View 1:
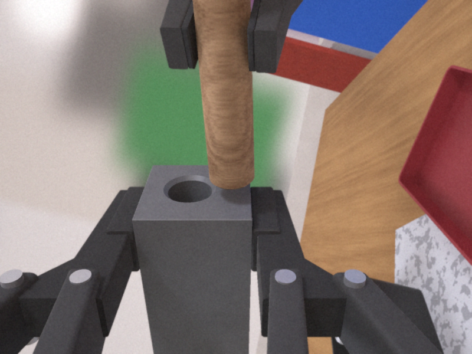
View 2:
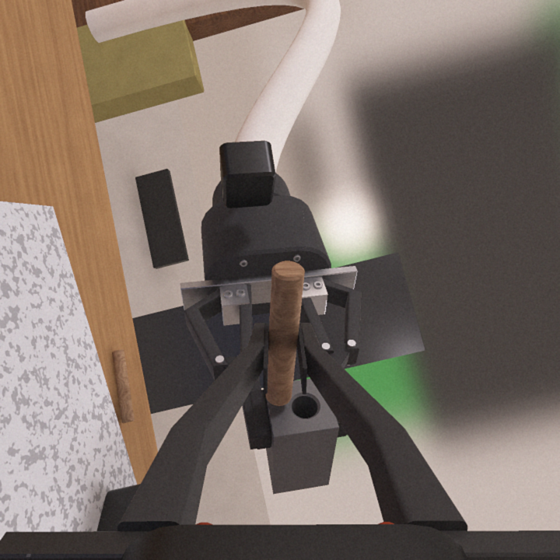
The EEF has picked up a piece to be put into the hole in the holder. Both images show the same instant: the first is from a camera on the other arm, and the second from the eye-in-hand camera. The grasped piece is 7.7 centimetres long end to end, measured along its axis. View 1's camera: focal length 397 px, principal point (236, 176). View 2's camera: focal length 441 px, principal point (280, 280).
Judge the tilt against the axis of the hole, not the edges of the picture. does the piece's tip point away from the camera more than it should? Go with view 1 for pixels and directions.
yes
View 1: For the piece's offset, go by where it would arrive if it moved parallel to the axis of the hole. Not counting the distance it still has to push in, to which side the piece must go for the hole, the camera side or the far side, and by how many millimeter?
To the far side, 5 mm.
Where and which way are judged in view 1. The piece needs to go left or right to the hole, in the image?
Left
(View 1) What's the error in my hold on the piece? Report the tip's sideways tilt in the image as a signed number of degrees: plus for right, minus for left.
3°
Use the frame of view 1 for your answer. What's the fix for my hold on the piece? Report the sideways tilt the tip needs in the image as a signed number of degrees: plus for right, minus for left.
-3°
